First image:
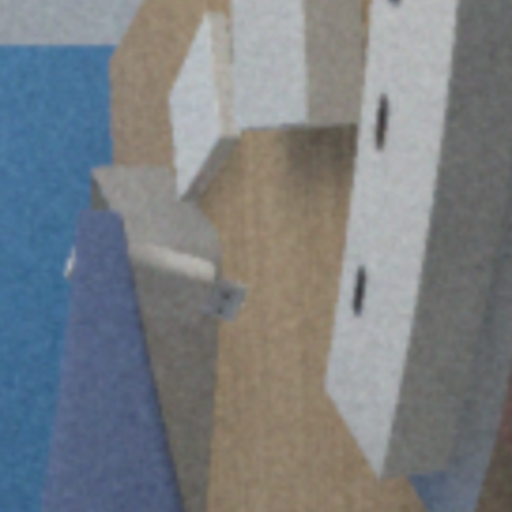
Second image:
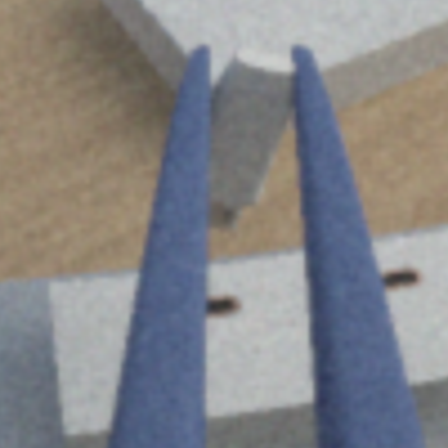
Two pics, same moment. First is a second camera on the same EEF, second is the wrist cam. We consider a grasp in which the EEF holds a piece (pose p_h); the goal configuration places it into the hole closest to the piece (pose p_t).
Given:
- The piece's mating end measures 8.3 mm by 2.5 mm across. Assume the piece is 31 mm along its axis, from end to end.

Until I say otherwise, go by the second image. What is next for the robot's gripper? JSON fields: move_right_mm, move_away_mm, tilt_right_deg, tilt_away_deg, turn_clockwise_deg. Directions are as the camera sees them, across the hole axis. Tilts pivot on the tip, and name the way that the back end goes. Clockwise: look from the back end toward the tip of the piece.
{"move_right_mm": 0.3, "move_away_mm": 0.8, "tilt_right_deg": -14, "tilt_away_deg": -11, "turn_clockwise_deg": -10}
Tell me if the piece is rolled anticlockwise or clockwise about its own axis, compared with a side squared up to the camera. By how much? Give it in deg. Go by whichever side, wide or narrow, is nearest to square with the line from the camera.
Unclear from this view: somewhere between 5° anticlockwise and 33° anticlockwise. I'd look again from closer, or from another side.
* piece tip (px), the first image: [240, 303]
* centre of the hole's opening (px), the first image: [359, 291]
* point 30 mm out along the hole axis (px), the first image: [204, 301]
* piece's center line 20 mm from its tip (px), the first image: [134, 274]
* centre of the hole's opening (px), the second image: [211, 307]
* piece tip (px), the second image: [210, 224]
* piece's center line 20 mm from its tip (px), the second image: [244, 123]
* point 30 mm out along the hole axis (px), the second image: [212, 193]
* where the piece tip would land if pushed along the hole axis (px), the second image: [209, 311]
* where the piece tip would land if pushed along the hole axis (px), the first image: [360, 295]
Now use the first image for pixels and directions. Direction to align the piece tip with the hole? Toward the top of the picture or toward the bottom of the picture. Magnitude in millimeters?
0.8 mm up
